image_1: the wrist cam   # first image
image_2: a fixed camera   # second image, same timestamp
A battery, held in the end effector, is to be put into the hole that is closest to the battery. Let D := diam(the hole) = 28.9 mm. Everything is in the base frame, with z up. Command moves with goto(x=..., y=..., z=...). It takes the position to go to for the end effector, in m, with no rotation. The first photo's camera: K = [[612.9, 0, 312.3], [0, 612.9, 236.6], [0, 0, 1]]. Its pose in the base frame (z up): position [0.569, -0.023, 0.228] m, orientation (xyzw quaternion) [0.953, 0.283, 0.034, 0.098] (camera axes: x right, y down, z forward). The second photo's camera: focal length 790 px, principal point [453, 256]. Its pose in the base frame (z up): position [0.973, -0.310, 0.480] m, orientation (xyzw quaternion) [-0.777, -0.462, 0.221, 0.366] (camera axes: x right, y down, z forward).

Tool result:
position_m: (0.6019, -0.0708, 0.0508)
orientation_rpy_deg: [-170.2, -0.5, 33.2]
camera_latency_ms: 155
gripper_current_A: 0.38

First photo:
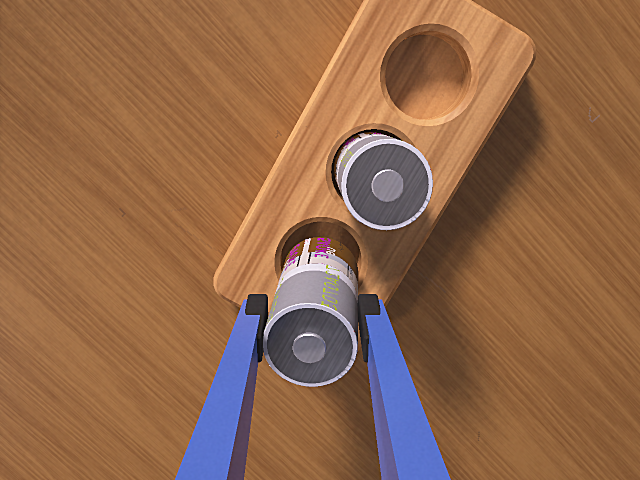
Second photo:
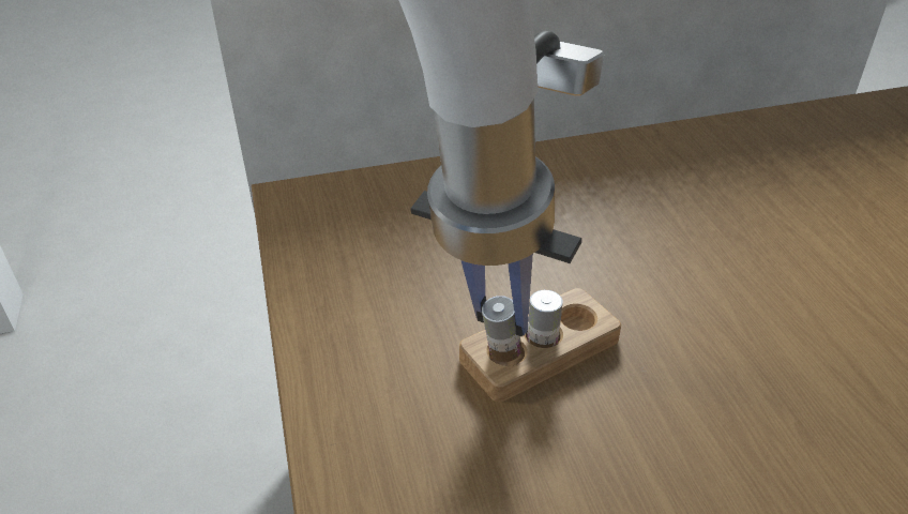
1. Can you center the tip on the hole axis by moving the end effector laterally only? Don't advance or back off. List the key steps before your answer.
Now at (0.6019, -0.0708, 0.0508)
Move by (-0.0010, 0.0020, 0.0000)
x: 0.6019 - 0.0010 = 0.6009
y: -0.0708 + 0.0020 = -0.0688
z: 0.0508 + 0.0000 = 0.0508
Answer: goto(x=0.6009, y=-0.0688, z=0.0508)
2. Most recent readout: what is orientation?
[-170.2, -0.5, 33.2]
